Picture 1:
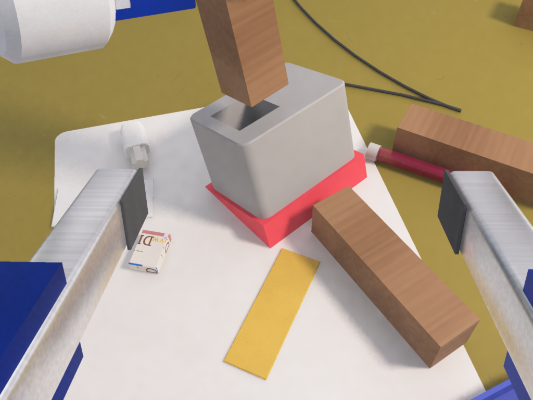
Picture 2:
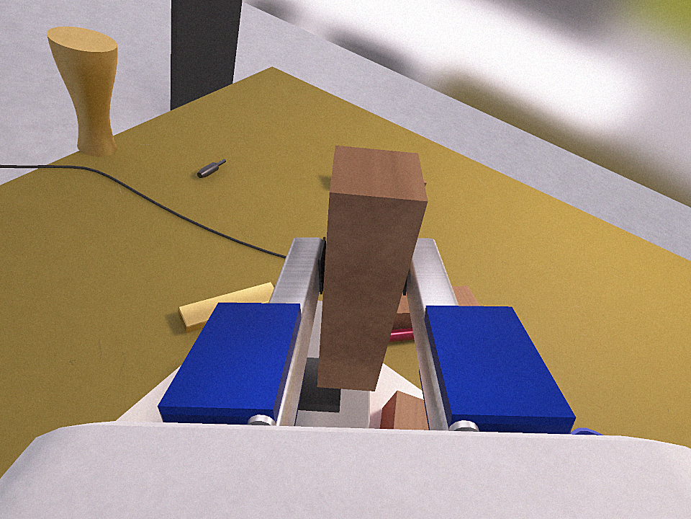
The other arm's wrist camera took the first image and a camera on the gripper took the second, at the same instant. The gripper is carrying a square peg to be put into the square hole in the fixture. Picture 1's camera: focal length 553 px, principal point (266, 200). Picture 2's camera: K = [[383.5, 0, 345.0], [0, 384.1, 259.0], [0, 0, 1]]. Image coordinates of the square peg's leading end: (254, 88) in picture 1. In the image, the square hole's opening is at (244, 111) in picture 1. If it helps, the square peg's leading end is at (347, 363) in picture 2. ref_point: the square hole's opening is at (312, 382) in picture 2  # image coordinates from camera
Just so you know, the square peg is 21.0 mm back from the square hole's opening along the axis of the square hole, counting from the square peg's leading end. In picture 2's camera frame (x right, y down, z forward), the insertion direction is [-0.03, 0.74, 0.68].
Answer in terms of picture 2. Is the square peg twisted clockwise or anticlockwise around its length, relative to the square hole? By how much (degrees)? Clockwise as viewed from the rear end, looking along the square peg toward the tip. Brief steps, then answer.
Across its tip, its midline runs from (319, 361) to (374, 365)
Matched to the square hole, that would run from (319, 361) to (374, 366)
So it's rolled about 1° anticlockwise
Answer: 1° anticlockwise
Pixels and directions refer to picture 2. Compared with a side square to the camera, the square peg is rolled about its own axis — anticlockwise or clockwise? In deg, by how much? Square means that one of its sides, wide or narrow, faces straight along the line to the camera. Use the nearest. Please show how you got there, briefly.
Across its tip, its midline runs from (319, 361) to (374, 365)
Square to the camera, that would run from (320, 358) to (374, 368)
So it's rolled about 6° anticlockwise
Answer: 6° anticlockwise
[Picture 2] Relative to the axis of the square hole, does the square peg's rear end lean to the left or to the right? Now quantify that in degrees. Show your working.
Tip at (347, 363)
50 mm back along its center line: (357, 299)
If it were straight, that would be at (350, 297)
The difference has a component of 6.6 px to the right
At about 2.4 px/mm, that's 6.6 / 2.4 = 2.8 mm
Its rear end leans asin(2.8 / 50) = 3° that way, so its tip points to the left
Answer: 3° right
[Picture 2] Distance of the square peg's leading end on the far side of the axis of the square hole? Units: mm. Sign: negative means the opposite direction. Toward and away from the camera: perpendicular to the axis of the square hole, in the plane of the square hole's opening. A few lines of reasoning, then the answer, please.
Picture 2: tip at (347, 363), square hole at (312, 382)
Picture 1: tip at (254, 88), square hole at (244, 111)
Let g be the gap along the axis, d the offset away from picture 2's camera, and s the offset to the right in picture 2
s ≈ 18.2 mm
In picture 2 it looks 7.7 mm out along the axis: 0.5 g + 0.86 d - 0.07 s = 7.7
In picture 1 it looks 11.0 mm out along the axis: 0.88 g + 0.27 d - 0.39 s = 11.0
Solving: g = 21.1 mm, d = -1.9 mm
Answer: -1.9
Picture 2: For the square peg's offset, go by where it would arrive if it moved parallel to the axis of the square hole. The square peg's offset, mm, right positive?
18.2 mm
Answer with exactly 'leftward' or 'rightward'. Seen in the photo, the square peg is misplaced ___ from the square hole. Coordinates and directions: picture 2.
rightward
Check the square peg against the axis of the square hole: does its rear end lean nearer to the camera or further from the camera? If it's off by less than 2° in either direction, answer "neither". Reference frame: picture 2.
neither
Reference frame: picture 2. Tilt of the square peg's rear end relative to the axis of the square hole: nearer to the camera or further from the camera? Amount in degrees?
1° nearer
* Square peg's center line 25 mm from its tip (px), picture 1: (245, 48)
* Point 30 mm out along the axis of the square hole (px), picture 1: (232, 67)
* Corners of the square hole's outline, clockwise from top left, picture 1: (210, 116), (248, 93), (279, 106), (239, 130)
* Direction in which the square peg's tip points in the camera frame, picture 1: [0.19, 0.73, 0.66]
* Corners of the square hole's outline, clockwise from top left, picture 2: (288, 356), (343, 359), (339, 412), (278, 408)
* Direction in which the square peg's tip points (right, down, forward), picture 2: [-0.08, 0.72, 0.69]
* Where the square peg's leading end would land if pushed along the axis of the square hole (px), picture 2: (345, 385)
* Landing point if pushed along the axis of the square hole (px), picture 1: (262, 119)
